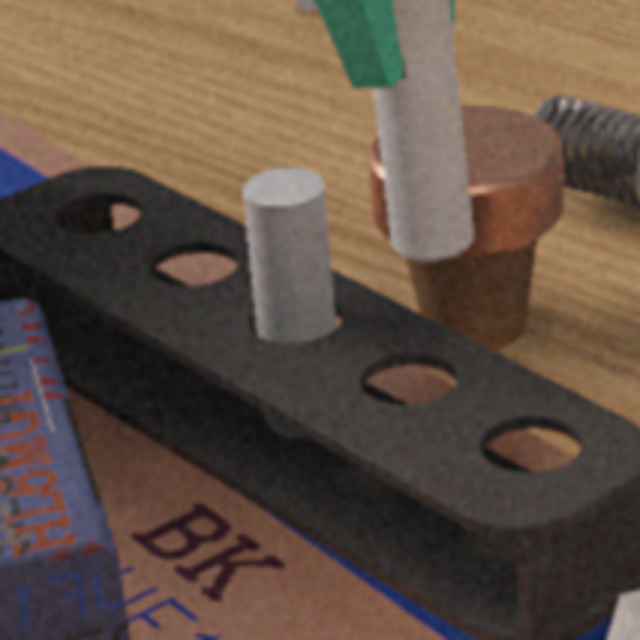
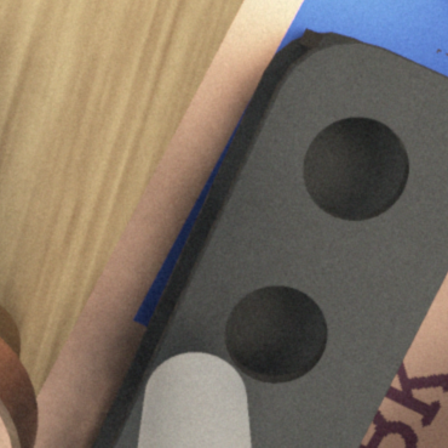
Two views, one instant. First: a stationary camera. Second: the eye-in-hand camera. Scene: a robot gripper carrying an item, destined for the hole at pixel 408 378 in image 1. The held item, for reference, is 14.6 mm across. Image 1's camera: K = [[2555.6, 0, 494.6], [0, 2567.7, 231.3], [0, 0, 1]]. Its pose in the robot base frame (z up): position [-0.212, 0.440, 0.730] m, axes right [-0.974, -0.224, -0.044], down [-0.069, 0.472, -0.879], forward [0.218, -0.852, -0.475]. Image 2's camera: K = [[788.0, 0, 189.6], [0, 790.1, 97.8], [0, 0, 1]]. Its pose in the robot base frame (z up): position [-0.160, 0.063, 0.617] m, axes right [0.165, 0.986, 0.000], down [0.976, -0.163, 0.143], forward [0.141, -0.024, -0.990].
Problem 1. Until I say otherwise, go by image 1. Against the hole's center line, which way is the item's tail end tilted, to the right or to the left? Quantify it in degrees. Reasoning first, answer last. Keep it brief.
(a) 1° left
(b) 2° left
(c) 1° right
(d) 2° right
Tip at (433, 244)
30 mm back along its center line: (416, 89)
If it were straight, that would be at (423, 91)
The difference has a component of 7.4 px to the left
At about 5.77 px/mm, that's 7.4 / 5.77 = 1.3 mm
Its tail end leans asin(1.3 / 30) = 2° that way, so its tip points to the right
=> b
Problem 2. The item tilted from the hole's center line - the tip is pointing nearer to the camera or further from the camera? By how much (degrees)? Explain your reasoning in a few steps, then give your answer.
Tip at (433, 244)
30 mm back along its center line: (416, 89)
If it were straight, that would be at (423, 91)
The difference has a component of 3.1 px further from the camera
At about 2.47 px/mm, that's 3.1 / 2.47 = 1.3 mm
Its tail end leans asin(1.3 / 30) = 2° that way, so its tip points nearer to the camera
=> 2° nearer
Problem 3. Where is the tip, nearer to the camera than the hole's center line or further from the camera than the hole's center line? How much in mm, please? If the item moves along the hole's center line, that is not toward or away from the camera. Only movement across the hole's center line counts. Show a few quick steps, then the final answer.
Image 1: tip at (433, 244), hole at (408, 378)
Image 2: tip at (195, 395), hole at (276, 334)
Let g be the gap along the axis, d the offset away from image 1's camera, and s the offset to the right in image 1
s ≈ 6.1 mm
In image 1 it looks 23.4 mm out along the axis: 0.85 g + 0.52 d = 23.4
In image 2 it looks -13.3 mm across the axis (right is positive): -0.98 d - 0.21 s = -13.3
Solving: g = 20.0 mm, d = 12.3 mm
=> 12.3 mm further
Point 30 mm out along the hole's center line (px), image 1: (397, 229)
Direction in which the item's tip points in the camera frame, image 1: [0.09, 0.89, 0.44]
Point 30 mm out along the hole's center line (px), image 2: (300, 435)
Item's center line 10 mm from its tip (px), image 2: (194, 438)
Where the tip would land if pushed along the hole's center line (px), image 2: (194, 334)
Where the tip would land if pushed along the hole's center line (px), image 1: (439, 340)
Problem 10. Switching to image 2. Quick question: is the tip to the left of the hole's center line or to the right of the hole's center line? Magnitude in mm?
13.6 mm left
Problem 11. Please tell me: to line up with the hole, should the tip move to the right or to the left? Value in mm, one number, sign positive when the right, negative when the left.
13.6
